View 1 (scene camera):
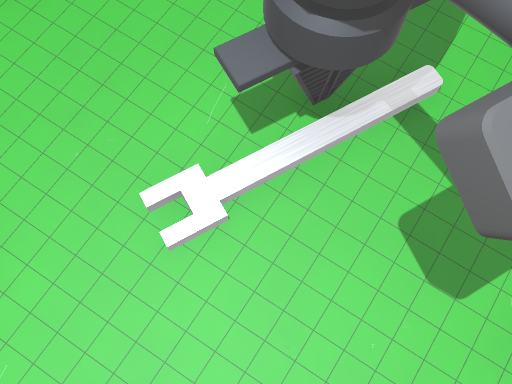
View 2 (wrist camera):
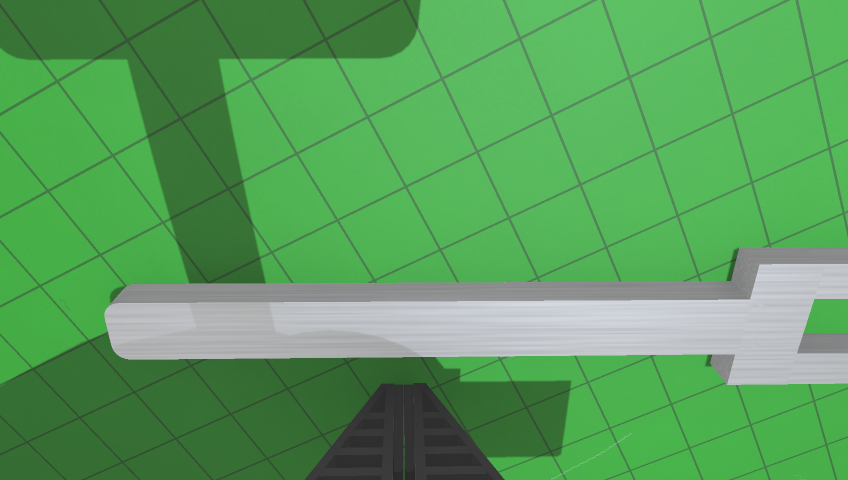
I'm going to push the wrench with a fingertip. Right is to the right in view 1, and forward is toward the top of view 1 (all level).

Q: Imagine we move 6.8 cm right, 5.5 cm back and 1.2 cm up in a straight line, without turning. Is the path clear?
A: No
